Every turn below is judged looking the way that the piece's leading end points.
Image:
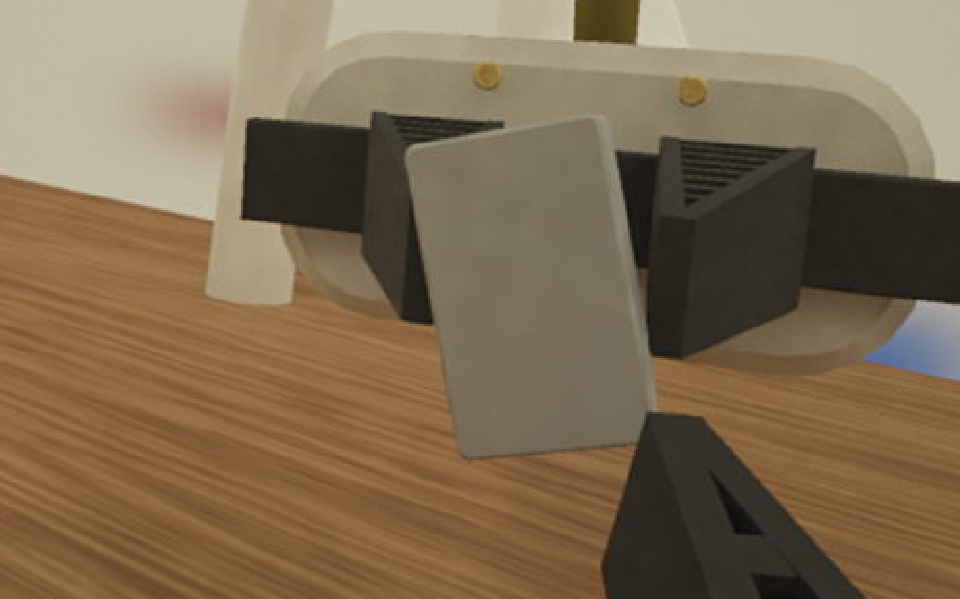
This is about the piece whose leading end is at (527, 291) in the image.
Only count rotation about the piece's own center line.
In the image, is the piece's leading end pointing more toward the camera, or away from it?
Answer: Toward
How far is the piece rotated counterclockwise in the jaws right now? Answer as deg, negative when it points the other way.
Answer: -15
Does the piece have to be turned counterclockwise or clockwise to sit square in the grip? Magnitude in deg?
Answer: 15° counterclockwise
